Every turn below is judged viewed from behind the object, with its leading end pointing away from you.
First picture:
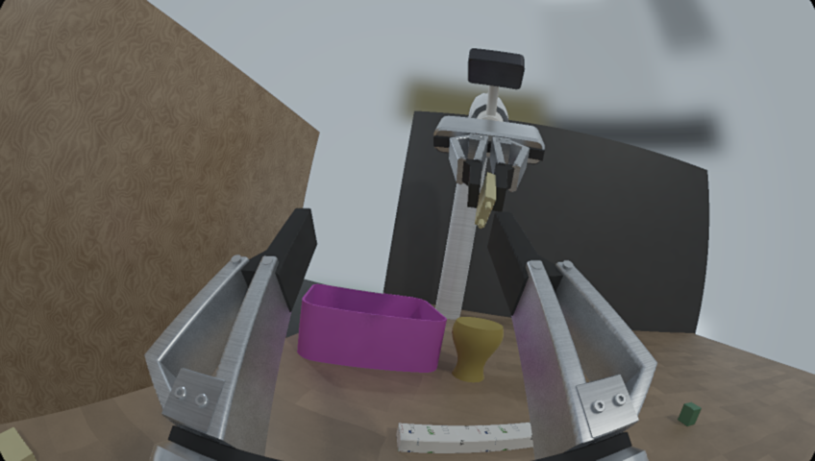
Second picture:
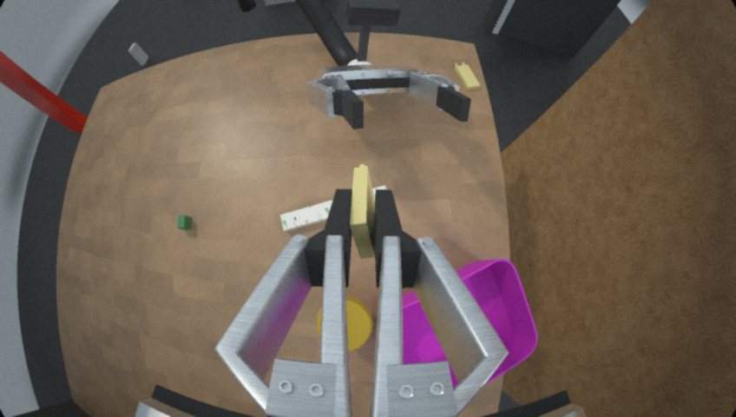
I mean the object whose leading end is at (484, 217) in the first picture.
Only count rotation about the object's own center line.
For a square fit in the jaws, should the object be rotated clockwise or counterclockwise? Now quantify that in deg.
Clockwise, 12°
